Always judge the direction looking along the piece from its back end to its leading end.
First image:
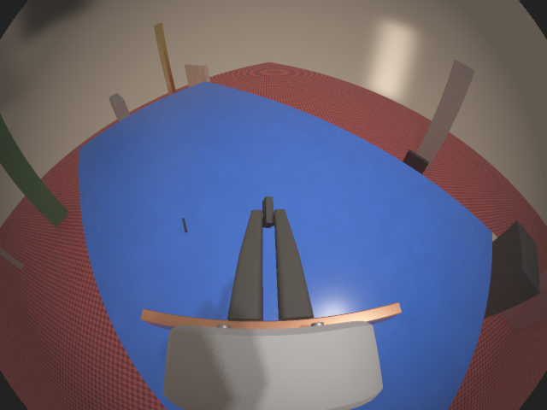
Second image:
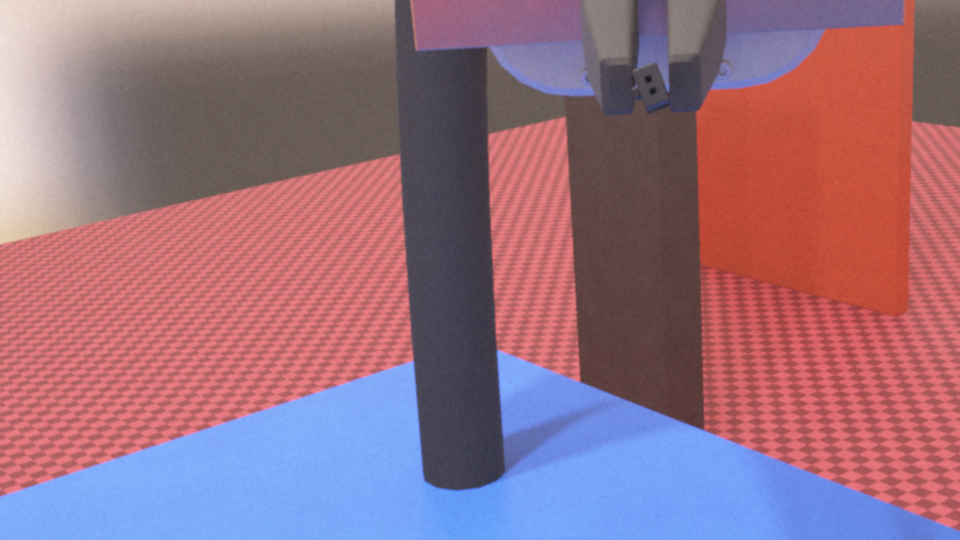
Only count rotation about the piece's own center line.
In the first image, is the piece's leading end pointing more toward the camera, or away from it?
away
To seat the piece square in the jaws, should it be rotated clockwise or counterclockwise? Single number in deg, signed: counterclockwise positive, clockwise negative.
19
